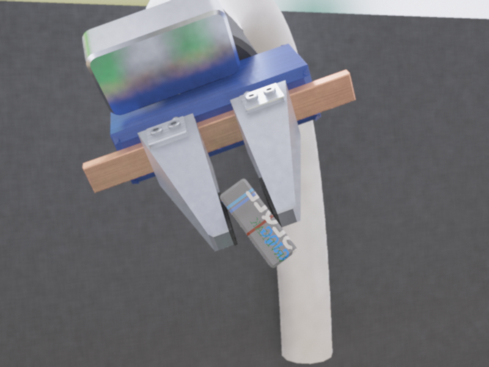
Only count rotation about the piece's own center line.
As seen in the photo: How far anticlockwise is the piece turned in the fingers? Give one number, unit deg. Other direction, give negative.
16.9
